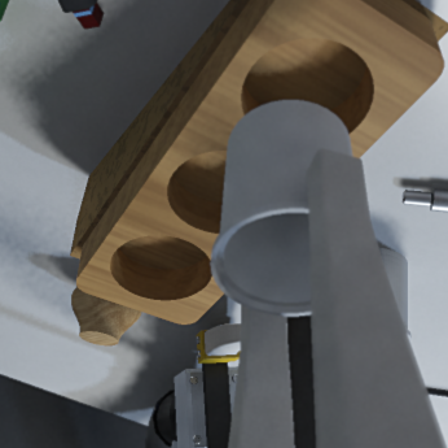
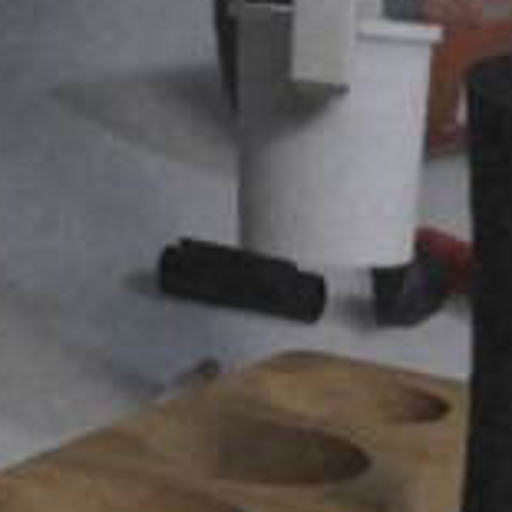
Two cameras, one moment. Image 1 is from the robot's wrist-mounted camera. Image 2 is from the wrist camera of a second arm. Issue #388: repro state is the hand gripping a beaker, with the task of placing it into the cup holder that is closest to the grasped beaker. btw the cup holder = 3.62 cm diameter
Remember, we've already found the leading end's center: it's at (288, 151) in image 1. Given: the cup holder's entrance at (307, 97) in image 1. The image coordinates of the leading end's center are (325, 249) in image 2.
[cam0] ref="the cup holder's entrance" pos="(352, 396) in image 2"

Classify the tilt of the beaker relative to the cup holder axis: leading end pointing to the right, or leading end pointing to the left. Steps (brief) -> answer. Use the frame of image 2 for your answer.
Leading end at (325, 249)
20 mm back along its center line: (330, 126)
If it were straight, that would be at (334, 127)
The difference has a component of 3.8 px to the left
At about 6.01 px/mm, that's 3.8 / 6.01 = 0.6 mm
Its back end leans asin(0.6 / 20) = 2° that way, so its leading end points to the right
Answer: Right
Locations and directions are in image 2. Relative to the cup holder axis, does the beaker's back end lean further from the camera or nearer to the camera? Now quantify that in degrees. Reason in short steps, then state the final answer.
If it were straight, the beaker would be seen about 81° from end-on
It's seen about 81° from end-on
Its back end leans 81 - 81 = 0°
Answer: 0°
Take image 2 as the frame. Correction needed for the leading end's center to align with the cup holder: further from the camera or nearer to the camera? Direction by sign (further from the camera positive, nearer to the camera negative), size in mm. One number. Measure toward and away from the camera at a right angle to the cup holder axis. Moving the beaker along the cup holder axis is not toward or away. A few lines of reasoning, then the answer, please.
Image 2: leading end at (325, 249), cup holder at (352, 396)
Image 1: leading end at (288, 151), cup holder at (307, 97)
Let g be the gap along the axis, d the offset away from image 2's camera, and s the offset to the right in image 2
s ≈ -7.0 mm
In image 2 it looks 24.4 mm out along the axis: 0.97 g + 0.24 d = 24.4
In image 1 it looks 12.0 mm out along the axis: 0.6 g - 0.74 d + 0.3 s = 12.0
Solving: g = 24.9 mm, d = 1.1 mm
Answer: -1.1
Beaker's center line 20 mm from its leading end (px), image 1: (291, 209)
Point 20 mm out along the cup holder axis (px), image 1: (313, 146)
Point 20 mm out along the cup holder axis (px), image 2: (362, 284)
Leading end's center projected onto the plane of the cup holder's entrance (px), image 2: (314, 390)
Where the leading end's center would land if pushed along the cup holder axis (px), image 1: (283, 89)
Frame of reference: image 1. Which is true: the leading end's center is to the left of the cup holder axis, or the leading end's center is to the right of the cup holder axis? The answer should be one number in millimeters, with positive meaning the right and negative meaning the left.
-6.1
